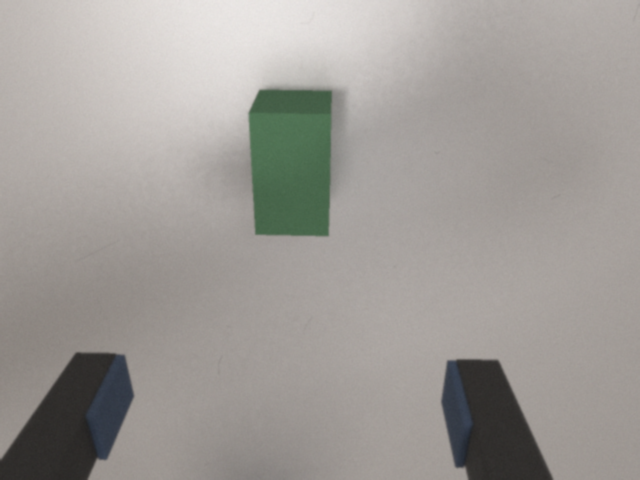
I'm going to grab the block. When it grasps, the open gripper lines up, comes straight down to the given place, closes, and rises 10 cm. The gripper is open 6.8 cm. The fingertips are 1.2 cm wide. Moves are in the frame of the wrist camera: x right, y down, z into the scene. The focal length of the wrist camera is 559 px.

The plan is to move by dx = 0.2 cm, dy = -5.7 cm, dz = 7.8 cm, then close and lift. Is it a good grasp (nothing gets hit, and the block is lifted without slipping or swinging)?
Yes.

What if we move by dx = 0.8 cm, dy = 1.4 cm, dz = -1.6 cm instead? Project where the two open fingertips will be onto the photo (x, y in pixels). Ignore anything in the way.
(142, 469) and (502, 477)
